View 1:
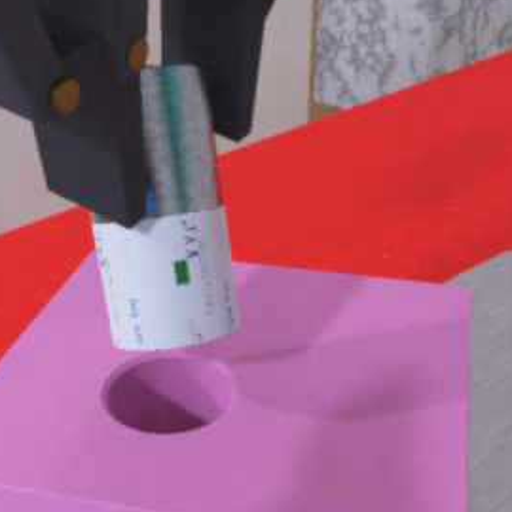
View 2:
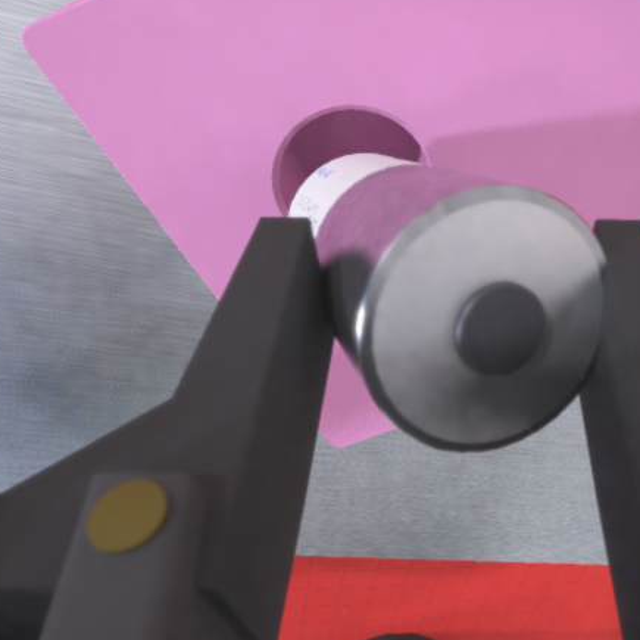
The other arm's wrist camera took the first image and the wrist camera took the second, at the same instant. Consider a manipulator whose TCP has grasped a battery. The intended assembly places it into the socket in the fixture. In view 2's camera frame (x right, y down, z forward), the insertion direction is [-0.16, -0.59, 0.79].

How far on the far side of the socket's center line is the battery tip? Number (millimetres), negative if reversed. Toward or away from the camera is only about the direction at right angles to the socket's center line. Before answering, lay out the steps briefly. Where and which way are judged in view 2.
View 2: tip at (366, 233), socket at (356, 186)
View 1: tip at (177, 335), socket at (170, 389)
Let g be the gap along the axis, d the offset away from view 2's camera, and s the offset to the right in view 2
s ≈ 1.4 mm
In view 2 it looks 7.7 mm out along the axis: 0.42 g + 0.91 d - 0.01 s = 7.7
In view 1 it looks 10.8 mm out along the axis: 0.8 g - 0.42 d + 0.44 s = 10.8
Solving: g = 13.8 mm, d = 2.1 mm
Final answer: 2.1

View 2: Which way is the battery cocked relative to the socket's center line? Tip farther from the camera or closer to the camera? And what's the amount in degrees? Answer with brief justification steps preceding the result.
Tip at (366, 233)
50 mm back along its center line: (497, 328)
If it were straight, that would be at (380, 483)
The difference has a component of 117.0 px closer to the camera
At about 7.39 px/mm, that's 117.0 / 7.39 = 15.8 mm
Its rear end leans asin(15.8 / 50) = 18° that way, so its tip points farther from the camera
Final answer: 18 degrees farther

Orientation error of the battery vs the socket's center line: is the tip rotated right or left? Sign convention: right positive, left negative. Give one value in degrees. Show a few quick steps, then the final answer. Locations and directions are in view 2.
Tip at (366, 233)
50 mm back along its center line: (497, 328)
If it were straight, that would be at (380, 483)
The difference has a component of 116.3 px right
At about 10.38 px/mm, that's 116.3 / 10.38 = 11.2 mm
Its rear end leans asin(11.2 / 50) = 13° that way, so its tip points left
Final answer: -13

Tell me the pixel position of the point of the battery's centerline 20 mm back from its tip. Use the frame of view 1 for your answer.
(162, 237)

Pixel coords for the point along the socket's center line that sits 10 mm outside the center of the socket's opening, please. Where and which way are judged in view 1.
(166, 350)

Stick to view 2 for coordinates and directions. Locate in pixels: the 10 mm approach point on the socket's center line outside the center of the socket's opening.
(357, 212)

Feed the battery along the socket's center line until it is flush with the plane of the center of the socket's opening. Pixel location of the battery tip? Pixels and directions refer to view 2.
(364, 196)

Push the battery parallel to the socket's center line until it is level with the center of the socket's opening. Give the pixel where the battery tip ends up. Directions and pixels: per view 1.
(181, 389)

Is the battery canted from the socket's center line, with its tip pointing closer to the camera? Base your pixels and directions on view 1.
Yes

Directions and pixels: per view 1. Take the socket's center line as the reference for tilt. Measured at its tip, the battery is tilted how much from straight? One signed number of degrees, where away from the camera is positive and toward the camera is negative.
-22°

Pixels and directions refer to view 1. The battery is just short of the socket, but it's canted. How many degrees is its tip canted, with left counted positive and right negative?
-5°
